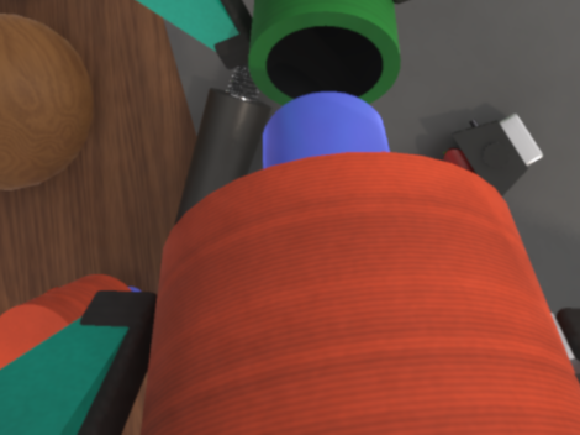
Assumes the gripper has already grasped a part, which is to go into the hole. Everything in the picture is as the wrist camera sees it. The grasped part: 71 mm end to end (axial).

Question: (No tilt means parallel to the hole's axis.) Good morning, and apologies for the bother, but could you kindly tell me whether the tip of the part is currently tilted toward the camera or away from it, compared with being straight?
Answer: Away

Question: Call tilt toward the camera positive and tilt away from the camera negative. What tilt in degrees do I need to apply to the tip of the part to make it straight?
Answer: +8.4°

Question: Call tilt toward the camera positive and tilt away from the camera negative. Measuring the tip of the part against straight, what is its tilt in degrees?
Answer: -8.4°

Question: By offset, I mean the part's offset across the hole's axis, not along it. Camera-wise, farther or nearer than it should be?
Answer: Farther

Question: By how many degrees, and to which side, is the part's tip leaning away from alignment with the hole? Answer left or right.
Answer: 5.3 degrees, left

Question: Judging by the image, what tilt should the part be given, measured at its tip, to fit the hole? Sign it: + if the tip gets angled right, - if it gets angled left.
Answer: 5.3°
